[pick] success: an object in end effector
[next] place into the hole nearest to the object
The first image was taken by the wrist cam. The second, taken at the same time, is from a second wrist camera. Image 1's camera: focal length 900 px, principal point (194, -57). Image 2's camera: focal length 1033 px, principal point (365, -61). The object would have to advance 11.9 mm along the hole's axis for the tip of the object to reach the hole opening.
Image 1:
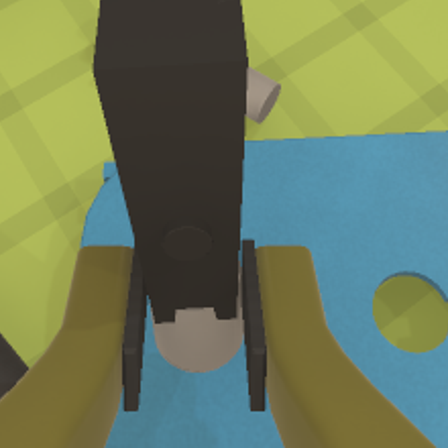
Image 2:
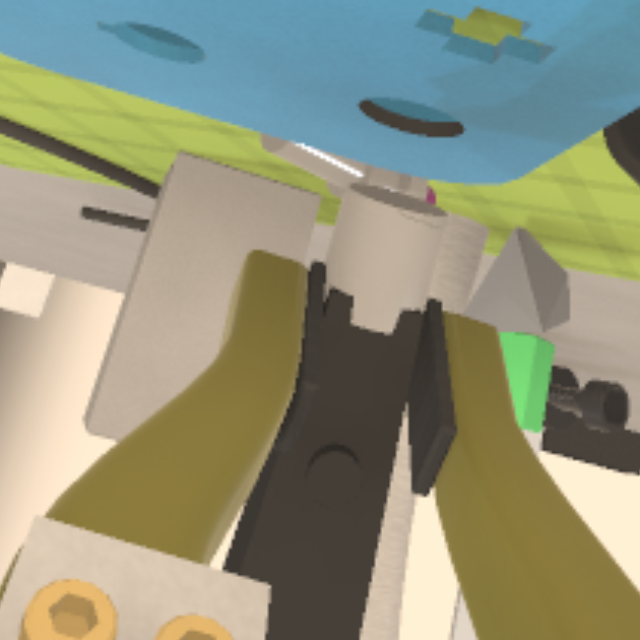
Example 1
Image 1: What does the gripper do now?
Swing the object's rear end 20 degrees down in the image, pivoting on its tip. Move the object 4.8 mm up in the image. Then push it straight in.
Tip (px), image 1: (199, 333)
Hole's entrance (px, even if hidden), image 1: (199, 321)
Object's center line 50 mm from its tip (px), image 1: (175, 74)
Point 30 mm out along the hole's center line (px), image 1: (194, 259)
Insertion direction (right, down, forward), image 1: [0.03, 0.61, 0.79]
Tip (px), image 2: (397, 199)
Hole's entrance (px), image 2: (410, 118)
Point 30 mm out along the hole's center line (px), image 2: (355, 353)
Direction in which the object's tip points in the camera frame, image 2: [0.27, -0.96, 0.08]
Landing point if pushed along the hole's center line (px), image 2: (418, 109)
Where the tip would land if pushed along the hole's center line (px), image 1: (201, 353)
